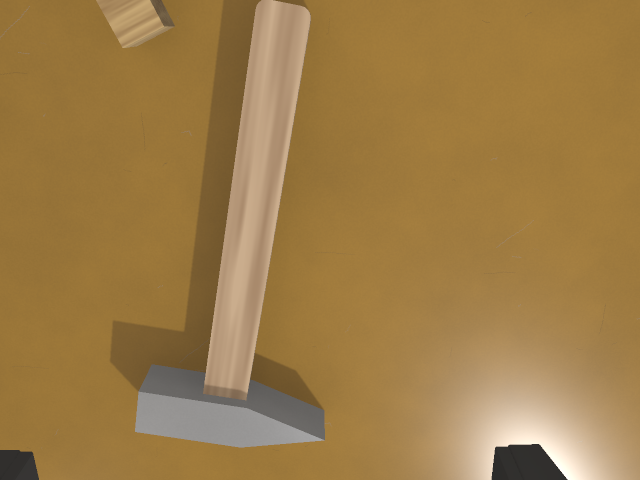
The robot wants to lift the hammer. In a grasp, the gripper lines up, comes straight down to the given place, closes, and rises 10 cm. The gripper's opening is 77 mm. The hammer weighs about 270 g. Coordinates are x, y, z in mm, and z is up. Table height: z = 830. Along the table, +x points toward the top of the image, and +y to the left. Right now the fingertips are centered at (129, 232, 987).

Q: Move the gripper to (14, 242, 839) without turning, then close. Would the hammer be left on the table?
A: Yes

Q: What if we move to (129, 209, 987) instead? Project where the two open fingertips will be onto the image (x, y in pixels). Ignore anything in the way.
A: (176, 477) and (627, 472)

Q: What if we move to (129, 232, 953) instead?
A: (107, 368) and (449, 364)

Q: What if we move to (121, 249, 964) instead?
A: (16, 428) and (378, 424)

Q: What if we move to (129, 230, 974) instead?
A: (81, 428) and (483, 424)
